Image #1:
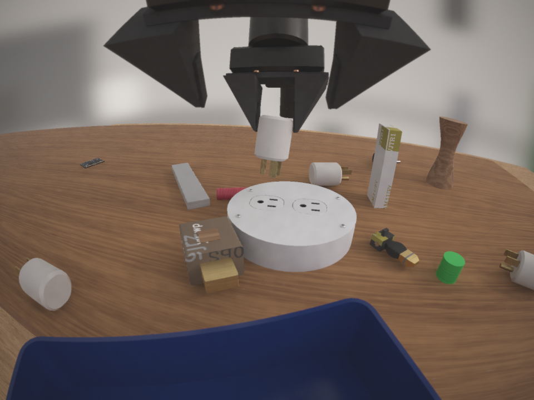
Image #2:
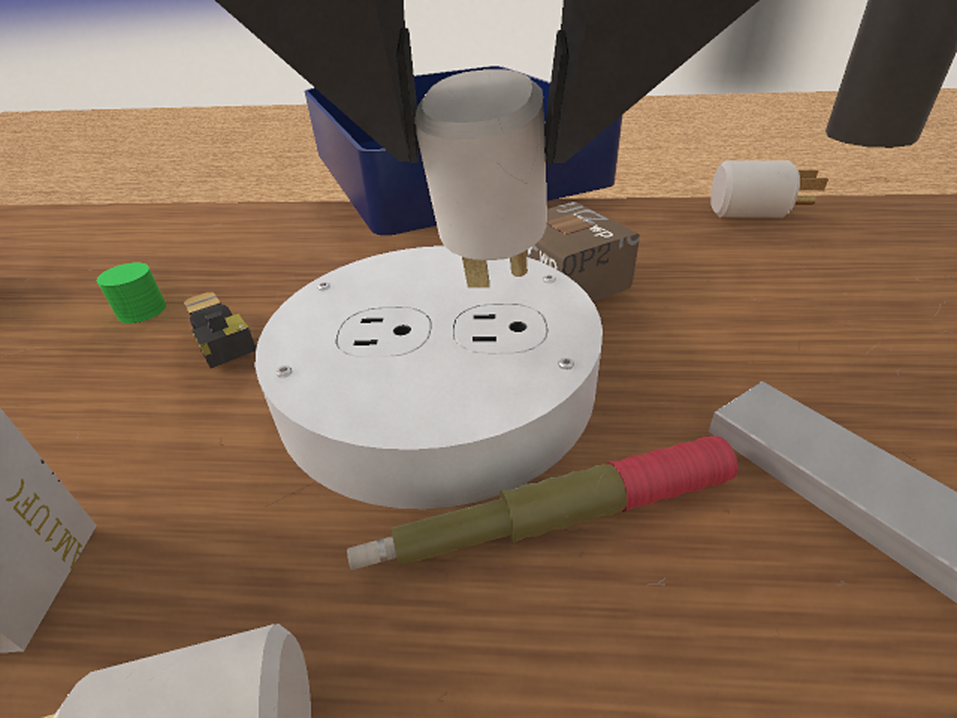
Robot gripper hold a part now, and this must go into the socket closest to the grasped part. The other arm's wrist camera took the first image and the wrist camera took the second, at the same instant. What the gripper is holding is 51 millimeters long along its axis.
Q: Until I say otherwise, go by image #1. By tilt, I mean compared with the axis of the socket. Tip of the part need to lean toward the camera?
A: No

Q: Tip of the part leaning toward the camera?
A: Yes

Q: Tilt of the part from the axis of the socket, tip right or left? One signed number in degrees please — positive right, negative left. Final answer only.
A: -6

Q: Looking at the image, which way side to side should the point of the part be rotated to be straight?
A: Right

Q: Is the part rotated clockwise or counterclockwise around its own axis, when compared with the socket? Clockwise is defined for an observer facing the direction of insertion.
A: clockwise

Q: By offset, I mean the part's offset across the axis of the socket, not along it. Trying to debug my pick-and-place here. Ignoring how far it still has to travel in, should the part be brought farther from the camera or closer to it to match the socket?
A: Closer

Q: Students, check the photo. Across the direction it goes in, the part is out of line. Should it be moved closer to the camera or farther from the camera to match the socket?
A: Closer
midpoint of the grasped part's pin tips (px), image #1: (268, 175)
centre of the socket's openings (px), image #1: (266, 202)
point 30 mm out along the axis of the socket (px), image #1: (267, 171)
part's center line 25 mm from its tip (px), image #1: (272, 147)
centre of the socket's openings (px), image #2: (500, 327)
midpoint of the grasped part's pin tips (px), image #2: (499, 272)
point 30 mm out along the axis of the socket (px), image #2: (498, 243)
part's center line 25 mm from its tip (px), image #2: (490, 198)
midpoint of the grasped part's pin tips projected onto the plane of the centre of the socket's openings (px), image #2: (500, 337)
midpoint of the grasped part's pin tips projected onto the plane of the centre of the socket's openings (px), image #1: (267, 199)
